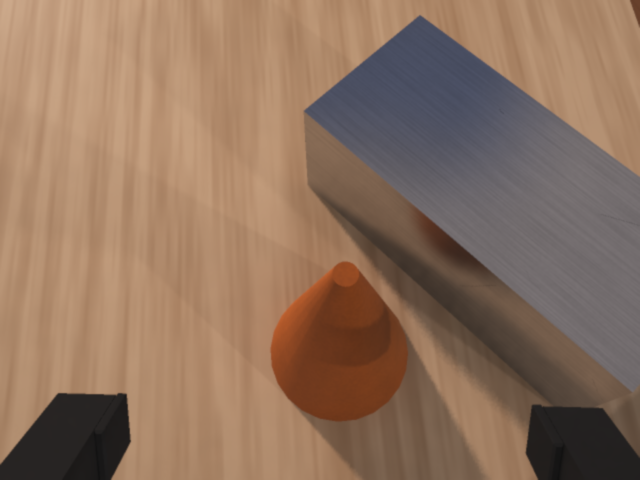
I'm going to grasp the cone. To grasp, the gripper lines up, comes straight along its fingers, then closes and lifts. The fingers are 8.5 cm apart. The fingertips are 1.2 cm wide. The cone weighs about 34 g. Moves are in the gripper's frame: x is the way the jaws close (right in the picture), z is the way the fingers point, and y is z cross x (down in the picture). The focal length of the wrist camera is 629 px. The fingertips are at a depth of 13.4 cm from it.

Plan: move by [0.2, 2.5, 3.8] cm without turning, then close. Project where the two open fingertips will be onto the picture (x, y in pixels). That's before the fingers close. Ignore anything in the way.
[182, 419] and [484, 428]

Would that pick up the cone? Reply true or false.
false

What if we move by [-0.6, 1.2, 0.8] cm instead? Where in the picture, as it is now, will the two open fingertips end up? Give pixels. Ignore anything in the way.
[120, 443] and [487, 454]

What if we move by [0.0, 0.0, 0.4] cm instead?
[135, 404] and [522, 415]

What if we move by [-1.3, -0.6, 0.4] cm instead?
[73, 380] and [464, 390]
